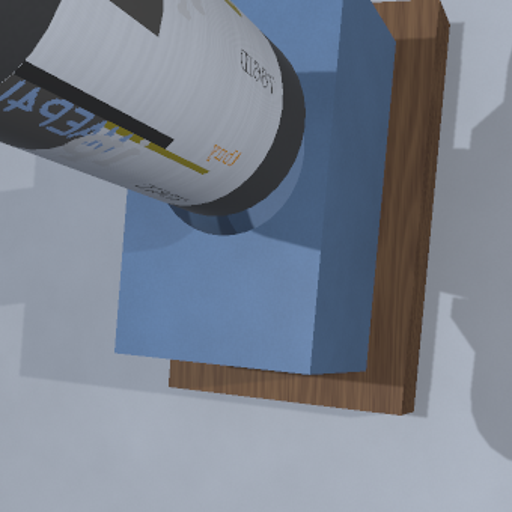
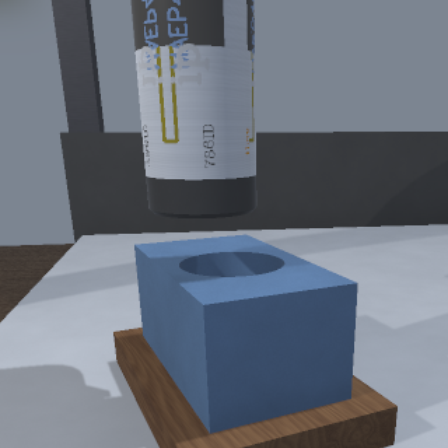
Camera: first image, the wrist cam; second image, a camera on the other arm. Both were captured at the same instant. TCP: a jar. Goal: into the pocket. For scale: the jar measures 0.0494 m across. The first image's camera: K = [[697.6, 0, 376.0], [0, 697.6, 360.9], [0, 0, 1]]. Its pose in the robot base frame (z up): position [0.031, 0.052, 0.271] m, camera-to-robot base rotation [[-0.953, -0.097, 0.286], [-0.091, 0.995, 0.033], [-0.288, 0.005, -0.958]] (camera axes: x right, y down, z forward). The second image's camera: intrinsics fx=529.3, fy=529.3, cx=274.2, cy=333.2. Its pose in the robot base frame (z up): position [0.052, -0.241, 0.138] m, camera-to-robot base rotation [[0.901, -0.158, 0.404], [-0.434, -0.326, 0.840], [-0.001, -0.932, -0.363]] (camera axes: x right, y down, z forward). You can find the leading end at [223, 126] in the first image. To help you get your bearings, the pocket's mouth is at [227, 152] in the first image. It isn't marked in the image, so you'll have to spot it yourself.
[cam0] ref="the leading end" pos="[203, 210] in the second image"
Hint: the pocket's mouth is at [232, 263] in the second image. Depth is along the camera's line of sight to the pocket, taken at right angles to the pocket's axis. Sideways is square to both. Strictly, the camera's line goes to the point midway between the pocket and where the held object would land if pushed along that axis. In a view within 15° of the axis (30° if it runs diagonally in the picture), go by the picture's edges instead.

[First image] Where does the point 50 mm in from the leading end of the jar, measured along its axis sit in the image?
[100, 47]
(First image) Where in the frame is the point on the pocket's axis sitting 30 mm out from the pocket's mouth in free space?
[172, 121]
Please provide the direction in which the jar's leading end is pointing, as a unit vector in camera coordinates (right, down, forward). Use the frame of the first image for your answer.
[0.29, -0.01, 0.96]
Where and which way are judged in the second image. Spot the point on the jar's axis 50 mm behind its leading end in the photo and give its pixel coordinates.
[197, 92]
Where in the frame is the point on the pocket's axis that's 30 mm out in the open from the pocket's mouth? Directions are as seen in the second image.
[230, 200]
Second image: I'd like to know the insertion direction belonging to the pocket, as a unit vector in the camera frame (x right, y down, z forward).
[0.00, 0.93, 0.36]
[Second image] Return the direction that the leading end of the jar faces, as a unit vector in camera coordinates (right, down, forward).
[0.00, 0.93, 0.36]
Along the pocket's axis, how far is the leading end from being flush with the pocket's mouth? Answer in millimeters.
26 mm
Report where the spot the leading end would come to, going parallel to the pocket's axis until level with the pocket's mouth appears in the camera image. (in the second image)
[206, 266]
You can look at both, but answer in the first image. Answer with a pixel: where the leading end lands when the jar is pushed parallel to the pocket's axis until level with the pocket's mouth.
[266, 153]
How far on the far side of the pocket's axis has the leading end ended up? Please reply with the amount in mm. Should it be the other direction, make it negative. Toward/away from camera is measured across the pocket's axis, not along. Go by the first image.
-12
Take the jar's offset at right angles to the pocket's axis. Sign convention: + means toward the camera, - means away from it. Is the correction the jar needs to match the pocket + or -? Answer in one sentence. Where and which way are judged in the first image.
The correction is -.
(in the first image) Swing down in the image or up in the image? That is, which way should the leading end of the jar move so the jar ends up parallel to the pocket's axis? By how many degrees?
0 deg
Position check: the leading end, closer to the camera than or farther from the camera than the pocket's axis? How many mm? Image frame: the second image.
Closer, 4 mm
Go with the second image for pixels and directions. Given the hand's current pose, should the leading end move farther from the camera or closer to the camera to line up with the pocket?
Farther
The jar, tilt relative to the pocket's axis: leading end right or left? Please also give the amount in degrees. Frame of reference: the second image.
0 deg
